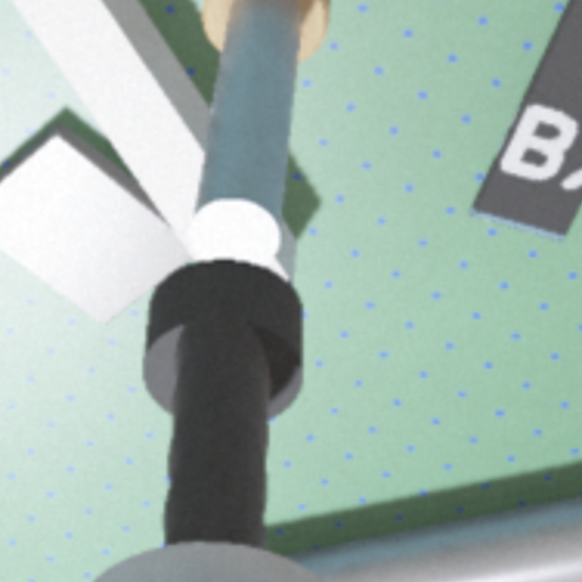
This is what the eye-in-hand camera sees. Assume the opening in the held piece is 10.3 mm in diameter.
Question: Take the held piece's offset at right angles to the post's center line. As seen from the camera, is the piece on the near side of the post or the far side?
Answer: near
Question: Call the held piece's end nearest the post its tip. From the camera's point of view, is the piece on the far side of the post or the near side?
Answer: The near side
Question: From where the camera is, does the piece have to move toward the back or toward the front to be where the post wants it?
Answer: back
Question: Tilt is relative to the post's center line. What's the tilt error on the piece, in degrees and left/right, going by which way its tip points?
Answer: 4° left
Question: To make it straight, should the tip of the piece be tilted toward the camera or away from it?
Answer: The tip should be tilted 4° away from the camera.
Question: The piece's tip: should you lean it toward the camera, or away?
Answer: away
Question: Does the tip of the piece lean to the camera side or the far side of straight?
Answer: It leans to the camera side, by 4°.
